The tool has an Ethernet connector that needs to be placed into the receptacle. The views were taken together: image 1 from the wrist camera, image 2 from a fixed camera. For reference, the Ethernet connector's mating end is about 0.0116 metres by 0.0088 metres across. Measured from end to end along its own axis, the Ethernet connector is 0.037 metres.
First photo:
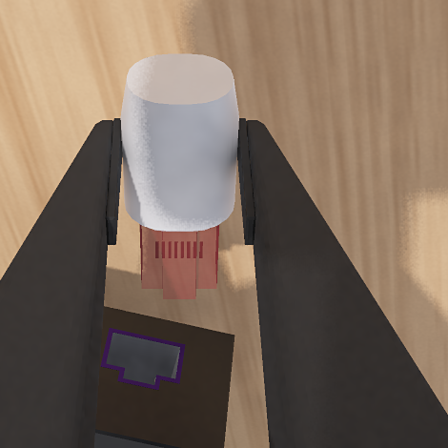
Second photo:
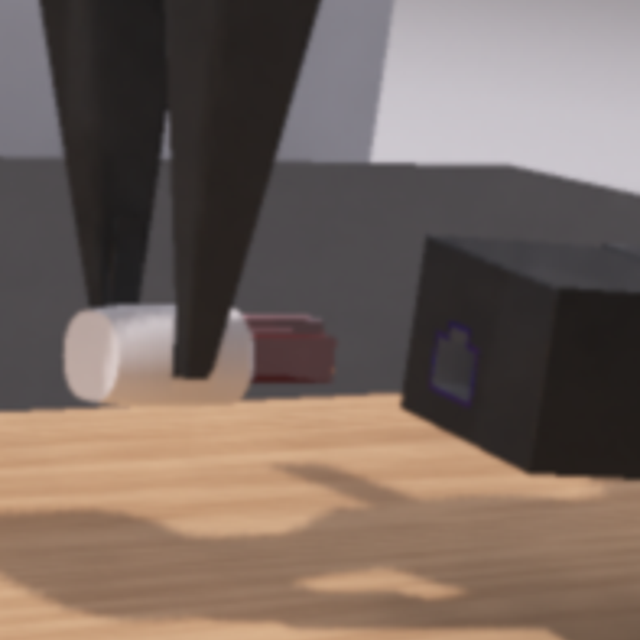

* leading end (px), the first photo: (179, 275)
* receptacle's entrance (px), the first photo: (143, 355)
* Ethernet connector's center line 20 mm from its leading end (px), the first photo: (179, 175)
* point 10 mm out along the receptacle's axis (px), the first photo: (153, 317)
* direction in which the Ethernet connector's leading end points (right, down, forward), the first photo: [0.00, 0.78, 0.63]
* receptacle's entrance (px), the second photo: (453, 369)
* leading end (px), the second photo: (311, 356)
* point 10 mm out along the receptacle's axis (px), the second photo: (390, 365)
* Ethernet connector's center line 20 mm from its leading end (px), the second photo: (193, 356)
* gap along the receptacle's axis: 21 mm
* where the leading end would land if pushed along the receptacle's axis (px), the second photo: (447, 364)
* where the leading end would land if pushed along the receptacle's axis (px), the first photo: (155, 359)
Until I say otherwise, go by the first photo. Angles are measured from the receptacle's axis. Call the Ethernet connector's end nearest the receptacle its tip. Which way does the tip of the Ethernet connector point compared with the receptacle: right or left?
Right
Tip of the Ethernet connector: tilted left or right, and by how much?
Right by 11°
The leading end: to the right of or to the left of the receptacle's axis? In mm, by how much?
right, 2 mm
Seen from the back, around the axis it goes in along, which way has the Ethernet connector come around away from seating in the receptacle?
Counterclockwise
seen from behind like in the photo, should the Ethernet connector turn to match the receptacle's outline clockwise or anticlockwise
clockwise
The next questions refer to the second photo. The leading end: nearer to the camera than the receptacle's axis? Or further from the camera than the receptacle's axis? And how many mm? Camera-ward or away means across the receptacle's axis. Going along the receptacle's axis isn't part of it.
further, 2 mm
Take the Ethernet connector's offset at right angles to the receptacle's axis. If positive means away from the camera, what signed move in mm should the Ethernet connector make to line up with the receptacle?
-2 mm
